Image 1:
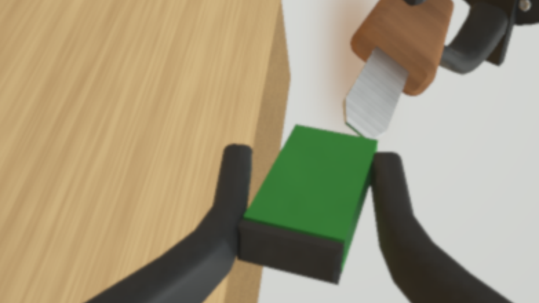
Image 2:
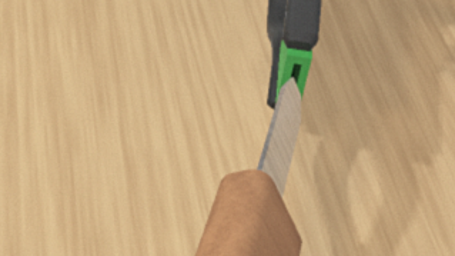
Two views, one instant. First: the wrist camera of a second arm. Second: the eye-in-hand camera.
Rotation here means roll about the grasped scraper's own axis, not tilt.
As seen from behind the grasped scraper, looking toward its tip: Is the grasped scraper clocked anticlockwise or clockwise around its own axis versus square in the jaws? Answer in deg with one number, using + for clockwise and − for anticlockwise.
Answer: -27.7
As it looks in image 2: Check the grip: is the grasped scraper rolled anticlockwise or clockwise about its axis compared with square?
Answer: anticlockwise
